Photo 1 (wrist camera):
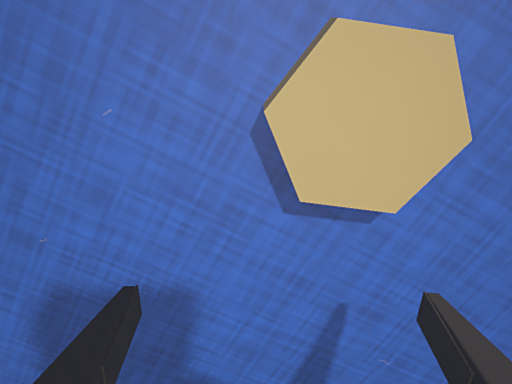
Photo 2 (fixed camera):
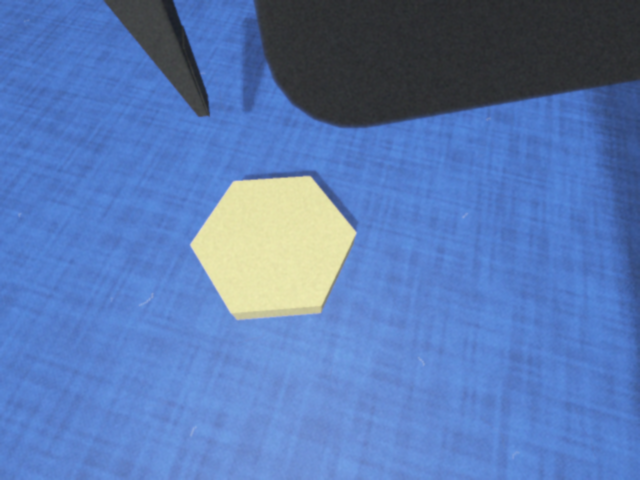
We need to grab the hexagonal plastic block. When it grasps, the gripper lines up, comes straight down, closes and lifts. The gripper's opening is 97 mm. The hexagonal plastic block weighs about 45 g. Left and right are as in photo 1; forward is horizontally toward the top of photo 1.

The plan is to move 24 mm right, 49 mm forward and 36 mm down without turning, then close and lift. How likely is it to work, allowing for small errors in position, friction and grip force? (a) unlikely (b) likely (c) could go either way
c

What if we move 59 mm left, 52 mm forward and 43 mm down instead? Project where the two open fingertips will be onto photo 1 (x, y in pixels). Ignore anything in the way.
(4, 121) and (252, 127)

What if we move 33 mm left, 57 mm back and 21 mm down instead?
(97, 366) and (309, 370)

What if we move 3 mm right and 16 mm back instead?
(155, 334) and (421, 339)

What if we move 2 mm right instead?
(145, 299) and (425, 305)

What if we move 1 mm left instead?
(136, 299) and (415, 305)

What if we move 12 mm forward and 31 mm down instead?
(157, 225) and (395, 230)
